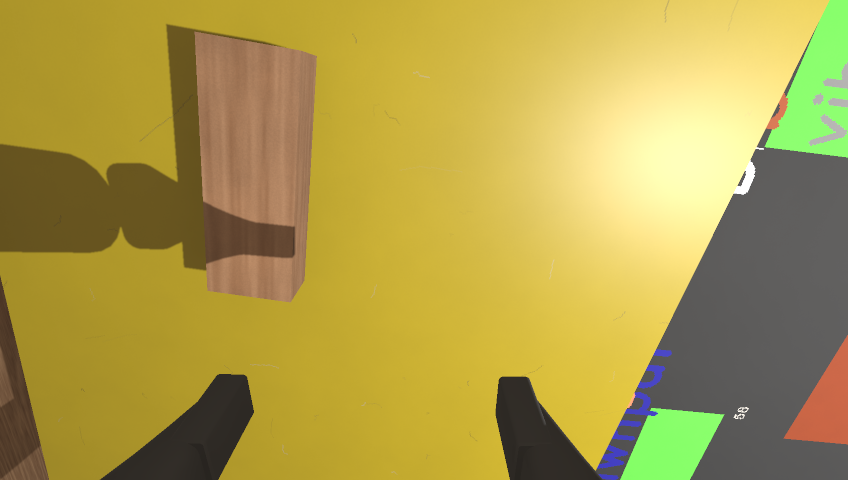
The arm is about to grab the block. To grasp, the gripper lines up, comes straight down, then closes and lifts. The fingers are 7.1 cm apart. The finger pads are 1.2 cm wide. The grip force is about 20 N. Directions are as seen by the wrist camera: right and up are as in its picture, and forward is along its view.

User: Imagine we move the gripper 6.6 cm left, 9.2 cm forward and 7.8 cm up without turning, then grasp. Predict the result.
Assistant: It's held firmly, and lifts cleanly.

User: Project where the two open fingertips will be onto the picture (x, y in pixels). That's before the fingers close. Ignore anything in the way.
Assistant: [206, 177] and [340, 178]

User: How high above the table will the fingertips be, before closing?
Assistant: 0.7 cm
